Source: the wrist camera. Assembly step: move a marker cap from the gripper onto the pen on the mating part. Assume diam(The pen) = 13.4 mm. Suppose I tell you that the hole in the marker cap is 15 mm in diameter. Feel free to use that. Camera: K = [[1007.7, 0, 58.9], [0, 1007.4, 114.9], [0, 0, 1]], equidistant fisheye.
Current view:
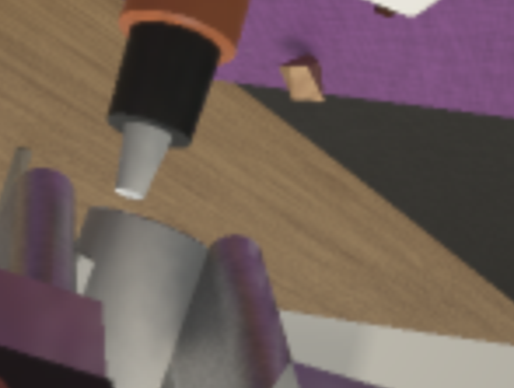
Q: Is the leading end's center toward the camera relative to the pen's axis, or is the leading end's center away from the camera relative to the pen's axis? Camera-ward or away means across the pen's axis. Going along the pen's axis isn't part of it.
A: Away
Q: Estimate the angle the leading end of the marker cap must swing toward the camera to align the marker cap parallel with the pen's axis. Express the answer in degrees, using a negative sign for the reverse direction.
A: -2
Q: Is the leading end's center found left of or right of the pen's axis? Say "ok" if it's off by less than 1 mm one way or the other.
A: Right
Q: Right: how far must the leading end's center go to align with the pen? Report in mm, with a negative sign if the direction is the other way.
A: -3.9
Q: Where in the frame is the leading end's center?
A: [148, 228]
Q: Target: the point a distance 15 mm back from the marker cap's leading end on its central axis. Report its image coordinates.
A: [112, 329]
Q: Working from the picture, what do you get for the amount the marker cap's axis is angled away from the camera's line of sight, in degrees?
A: 81°
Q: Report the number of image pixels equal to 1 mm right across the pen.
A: 7.5
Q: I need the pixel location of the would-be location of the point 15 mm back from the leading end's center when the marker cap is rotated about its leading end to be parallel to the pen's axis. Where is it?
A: [117, 330]
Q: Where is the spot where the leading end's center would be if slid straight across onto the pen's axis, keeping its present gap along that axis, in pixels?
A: [124, 210]
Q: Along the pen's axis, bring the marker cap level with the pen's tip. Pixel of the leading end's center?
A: [153, 213]
